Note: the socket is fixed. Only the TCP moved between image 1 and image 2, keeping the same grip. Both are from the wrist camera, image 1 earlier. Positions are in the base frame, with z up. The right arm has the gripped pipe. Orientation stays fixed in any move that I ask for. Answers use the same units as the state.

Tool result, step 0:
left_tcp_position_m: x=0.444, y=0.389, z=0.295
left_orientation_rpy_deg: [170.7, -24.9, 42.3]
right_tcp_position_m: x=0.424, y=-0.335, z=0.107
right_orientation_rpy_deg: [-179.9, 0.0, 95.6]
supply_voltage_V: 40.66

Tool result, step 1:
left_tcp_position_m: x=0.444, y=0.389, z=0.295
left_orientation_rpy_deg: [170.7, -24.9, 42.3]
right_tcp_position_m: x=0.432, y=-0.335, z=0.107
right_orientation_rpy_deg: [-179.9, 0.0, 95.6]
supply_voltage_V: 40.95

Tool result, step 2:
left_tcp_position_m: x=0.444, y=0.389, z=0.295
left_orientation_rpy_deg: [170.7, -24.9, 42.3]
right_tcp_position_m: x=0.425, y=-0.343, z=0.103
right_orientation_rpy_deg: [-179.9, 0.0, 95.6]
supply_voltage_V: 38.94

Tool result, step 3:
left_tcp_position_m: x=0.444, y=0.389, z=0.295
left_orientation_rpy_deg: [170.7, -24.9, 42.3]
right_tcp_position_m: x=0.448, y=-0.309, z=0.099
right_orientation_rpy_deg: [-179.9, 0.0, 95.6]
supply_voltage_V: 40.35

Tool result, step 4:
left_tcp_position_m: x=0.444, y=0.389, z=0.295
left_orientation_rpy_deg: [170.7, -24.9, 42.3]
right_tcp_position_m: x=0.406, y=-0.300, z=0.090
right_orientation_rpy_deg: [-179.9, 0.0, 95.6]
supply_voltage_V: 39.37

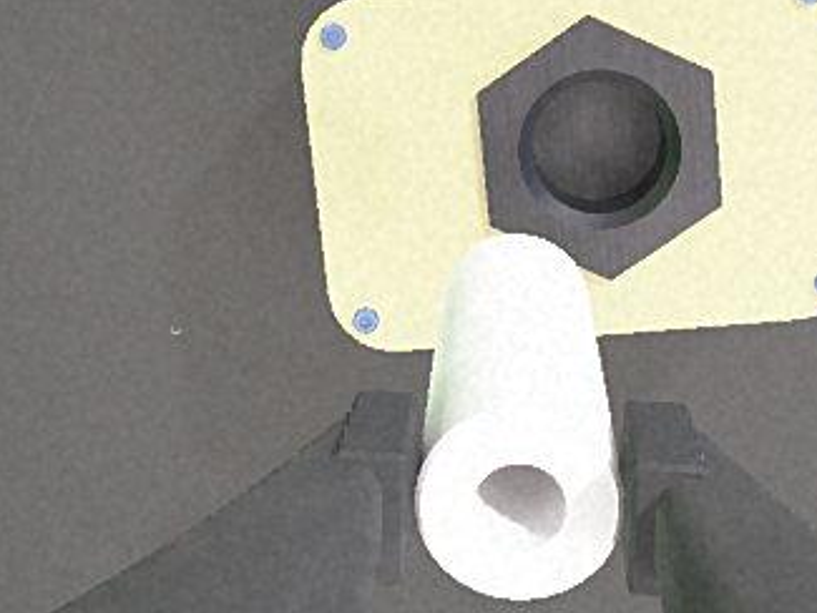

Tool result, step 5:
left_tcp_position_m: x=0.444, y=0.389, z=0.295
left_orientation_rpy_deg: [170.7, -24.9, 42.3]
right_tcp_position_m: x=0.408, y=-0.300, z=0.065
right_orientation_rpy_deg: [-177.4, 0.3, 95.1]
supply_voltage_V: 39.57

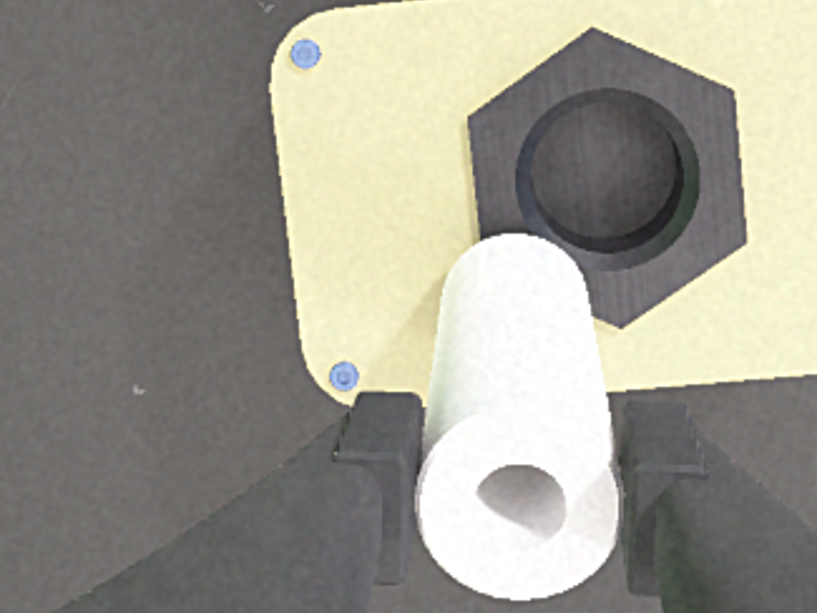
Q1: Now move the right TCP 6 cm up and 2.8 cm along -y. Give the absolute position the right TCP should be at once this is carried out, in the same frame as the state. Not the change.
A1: x=0.408, y=-0.328, z=0.125

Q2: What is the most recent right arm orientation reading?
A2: [-177.4, 0.3, 95.1]

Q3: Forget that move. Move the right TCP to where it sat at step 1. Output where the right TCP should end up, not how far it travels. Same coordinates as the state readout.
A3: x=0.432, y=-0.335, z=0.107
